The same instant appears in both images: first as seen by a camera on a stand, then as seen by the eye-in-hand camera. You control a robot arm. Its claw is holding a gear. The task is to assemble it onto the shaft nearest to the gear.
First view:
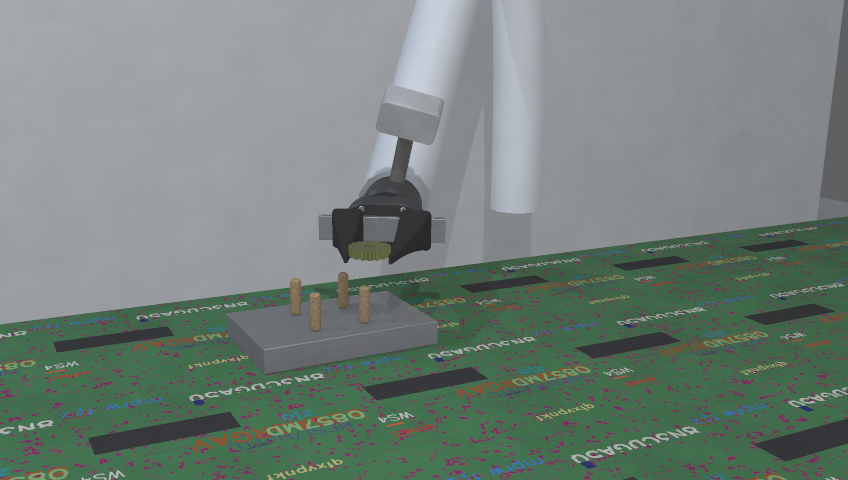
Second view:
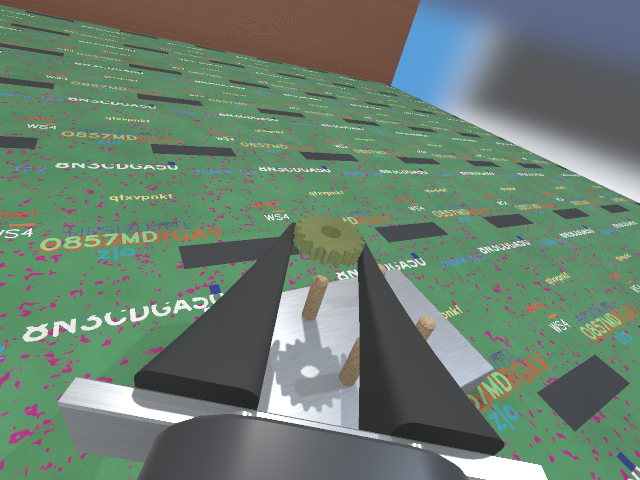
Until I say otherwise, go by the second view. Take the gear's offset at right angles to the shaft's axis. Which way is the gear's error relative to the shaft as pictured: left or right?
Left

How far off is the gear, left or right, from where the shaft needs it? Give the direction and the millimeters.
2.6 mm left

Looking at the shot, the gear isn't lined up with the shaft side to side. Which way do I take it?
Right

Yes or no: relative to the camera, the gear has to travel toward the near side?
No
